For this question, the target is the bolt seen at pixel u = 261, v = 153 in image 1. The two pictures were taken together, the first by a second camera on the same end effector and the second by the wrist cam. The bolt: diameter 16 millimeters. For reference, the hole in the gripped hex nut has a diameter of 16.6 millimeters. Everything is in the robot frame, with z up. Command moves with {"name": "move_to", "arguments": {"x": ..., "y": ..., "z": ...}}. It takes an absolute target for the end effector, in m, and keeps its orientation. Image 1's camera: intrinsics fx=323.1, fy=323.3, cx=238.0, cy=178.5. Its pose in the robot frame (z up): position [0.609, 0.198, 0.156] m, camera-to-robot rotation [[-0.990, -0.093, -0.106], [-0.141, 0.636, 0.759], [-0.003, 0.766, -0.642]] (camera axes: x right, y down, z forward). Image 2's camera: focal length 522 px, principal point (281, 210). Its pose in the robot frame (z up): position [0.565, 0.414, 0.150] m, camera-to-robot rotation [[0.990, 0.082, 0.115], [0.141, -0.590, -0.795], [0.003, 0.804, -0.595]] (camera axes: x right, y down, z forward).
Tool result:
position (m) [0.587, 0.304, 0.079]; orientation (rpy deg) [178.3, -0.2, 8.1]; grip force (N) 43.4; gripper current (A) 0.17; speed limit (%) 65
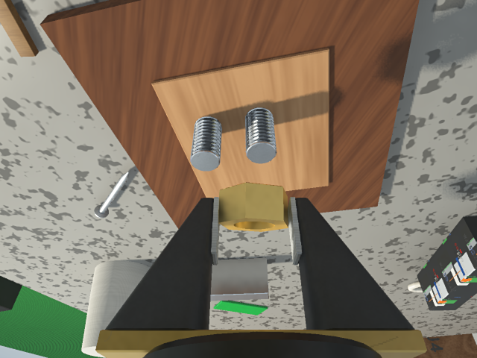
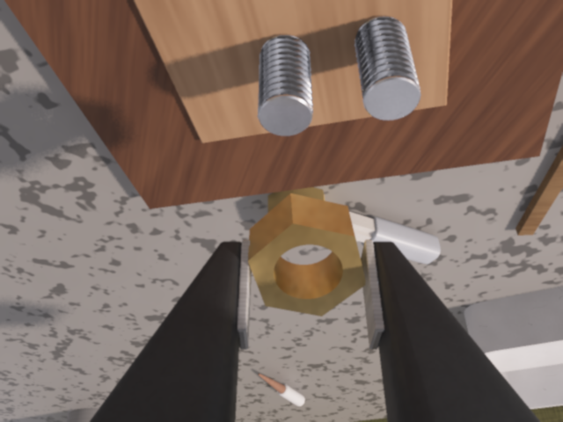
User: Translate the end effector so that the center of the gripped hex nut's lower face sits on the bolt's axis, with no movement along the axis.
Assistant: {"name": "move_to", "arguments": {"x": 0.581, "y": 0.315, "z": 0.079}}

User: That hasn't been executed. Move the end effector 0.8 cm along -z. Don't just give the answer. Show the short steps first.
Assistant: Now at [0.587, 0.304, 0.079]
Move by [0.000, 0.000, -0.008]
x: 0.587 + 0.000 = 0.587
y: 0.304 + 0.000 = 0.304
z: 0.079 - 0.008 = 0.071
So: {"name": "move_to", "arguments": {"x": 0.587, "y": 0.304, "z": 0.071}}
